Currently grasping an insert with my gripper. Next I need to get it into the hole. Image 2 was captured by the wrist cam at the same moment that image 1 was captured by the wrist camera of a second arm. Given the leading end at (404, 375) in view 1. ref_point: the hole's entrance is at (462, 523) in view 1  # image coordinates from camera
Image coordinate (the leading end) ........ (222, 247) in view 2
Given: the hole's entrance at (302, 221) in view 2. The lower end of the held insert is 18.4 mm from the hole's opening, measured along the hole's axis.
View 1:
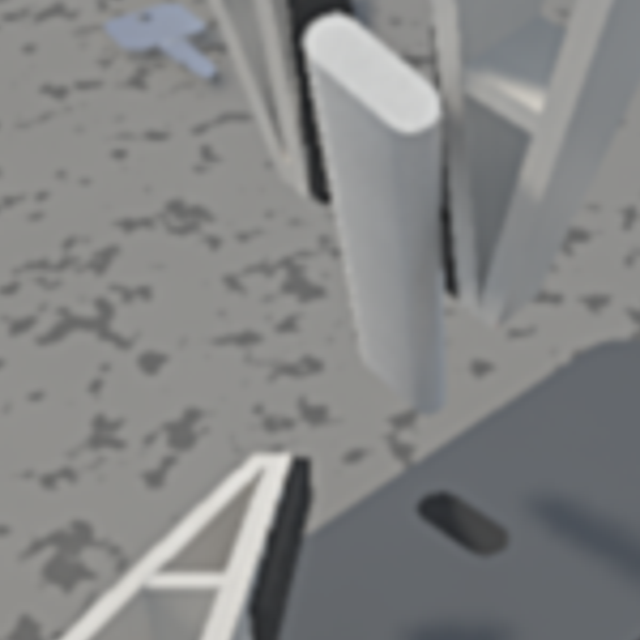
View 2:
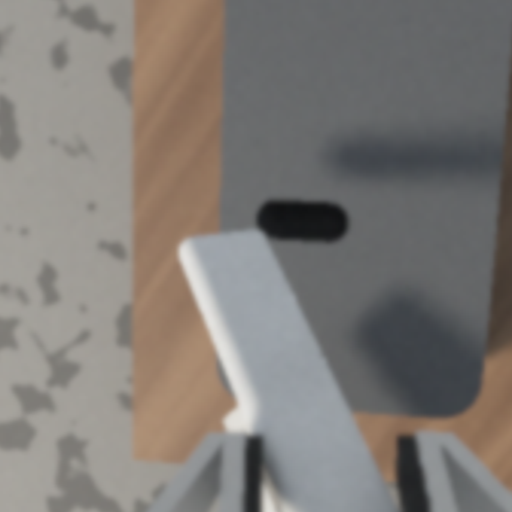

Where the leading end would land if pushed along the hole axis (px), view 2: (247, 224)
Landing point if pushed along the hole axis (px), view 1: (411, 495)
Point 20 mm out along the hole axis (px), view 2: (281, 245)
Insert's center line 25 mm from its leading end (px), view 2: (275, 363)
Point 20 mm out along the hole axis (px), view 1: (458, 390)
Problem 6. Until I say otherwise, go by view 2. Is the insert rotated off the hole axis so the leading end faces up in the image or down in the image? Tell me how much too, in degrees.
Up, 23°
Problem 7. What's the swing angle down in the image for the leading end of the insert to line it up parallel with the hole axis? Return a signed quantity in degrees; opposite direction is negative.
23
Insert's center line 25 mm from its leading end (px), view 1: (395, 298)
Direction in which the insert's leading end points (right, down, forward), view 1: [-0.04, 0.21, 0.98]
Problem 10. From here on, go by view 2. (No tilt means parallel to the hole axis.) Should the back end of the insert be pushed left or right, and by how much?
Left, 24°
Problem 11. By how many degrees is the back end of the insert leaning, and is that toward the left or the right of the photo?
24°, toward the right.
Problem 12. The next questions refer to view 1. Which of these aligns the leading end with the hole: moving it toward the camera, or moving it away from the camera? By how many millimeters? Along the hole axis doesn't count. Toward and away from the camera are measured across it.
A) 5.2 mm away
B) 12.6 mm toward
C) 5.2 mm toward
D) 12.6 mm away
C
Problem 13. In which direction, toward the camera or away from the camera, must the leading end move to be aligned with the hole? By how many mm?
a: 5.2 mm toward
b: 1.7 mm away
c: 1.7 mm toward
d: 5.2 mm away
a
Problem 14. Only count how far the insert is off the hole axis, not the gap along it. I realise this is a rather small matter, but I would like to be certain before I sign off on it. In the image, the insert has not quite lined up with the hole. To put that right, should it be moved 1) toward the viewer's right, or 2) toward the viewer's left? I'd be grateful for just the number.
1
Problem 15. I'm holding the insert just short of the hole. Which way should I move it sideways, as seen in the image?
Right.
